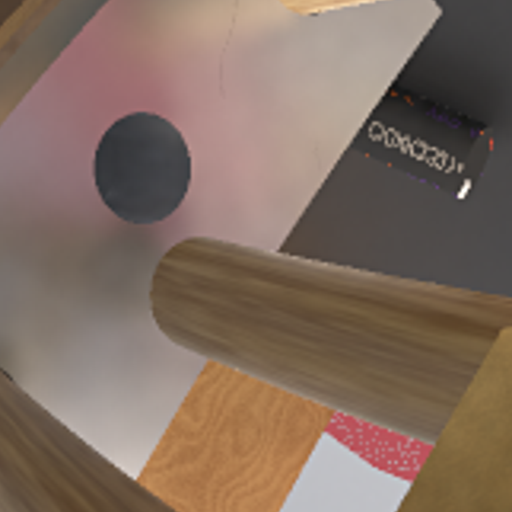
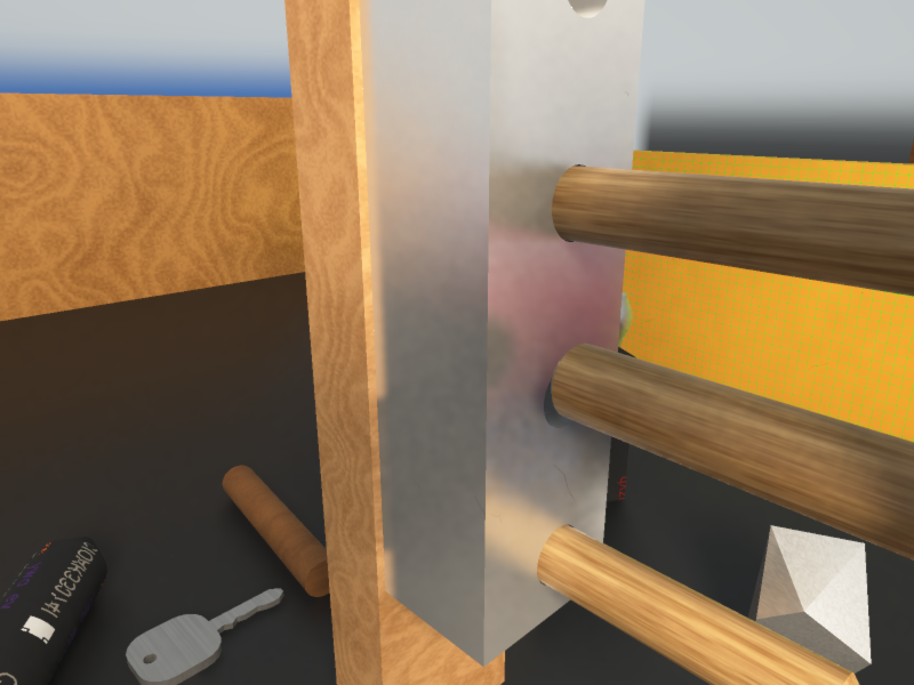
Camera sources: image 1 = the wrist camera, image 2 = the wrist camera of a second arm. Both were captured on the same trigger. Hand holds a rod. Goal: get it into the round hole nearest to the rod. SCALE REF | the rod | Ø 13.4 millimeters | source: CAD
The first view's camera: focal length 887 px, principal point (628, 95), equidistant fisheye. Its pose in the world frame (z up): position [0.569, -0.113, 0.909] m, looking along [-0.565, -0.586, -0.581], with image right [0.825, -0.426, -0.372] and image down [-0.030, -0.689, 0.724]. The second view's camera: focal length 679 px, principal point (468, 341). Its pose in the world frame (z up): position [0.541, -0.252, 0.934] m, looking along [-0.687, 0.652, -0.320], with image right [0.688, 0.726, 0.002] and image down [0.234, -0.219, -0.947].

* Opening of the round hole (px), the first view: (143, 168)
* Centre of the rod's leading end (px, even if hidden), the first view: (193, 291)
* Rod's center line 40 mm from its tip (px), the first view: (417, 359)
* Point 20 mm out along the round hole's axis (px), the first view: (215, 172)
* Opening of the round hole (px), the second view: (566, 395)
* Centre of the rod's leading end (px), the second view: (570, 378)
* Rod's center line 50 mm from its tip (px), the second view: (883, 489)
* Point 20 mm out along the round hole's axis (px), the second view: (654, 426)
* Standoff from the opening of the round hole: 9.0 mm
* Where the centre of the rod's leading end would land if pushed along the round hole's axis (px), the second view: (531, 365)
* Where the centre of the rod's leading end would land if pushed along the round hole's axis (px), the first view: (162, 282)
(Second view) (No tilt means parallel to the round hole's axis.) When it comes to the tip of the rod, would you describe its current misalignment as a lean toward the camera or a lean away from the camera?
Away
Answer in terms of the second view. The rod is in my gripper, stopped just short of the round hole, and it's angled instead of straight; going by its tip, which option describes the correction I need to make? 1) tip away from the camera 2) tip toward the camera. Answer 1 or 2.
2
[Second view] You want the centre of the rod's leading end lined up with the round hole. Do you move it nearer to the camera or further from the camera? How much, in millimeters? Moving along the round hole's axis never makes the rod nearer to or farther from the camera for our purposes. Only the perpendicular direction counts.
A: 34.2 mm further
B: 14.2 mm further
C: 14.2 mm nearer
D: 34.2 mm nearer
B
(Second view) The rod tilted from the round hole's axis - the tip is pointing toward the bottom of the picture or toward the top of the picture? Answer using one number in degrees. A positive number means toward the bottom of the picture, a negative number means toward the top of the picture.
-1.0
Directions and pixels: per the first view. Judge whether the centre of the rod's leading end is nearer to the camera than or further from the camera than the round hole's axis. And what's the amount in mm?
Further, 5.1 mm
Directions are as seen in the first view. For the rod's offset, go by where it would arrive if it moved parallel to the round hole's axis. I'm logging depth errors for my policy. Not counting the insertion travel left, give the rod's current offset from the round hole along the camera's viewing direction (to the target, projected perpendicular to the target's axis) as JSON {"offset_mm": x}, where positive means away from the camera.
{"offset_mm": 5.1}
